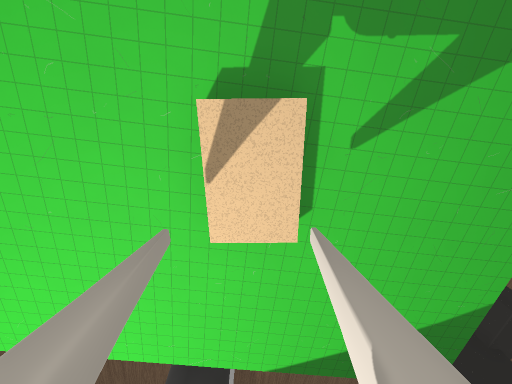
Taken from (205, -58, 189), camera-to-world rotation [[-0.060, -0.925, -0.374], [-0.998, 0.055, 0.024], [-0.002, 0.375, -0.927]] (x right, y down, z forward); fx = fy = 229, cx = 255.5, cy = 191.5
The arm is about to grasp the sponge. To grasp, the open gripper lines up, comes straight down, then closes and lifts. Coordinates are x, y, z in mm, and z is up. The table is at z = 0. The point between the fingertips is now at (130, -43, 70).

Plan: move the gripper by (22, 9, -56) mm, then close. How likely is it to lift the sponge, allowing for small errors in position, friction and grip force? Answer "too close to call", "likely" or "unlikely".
unlikely
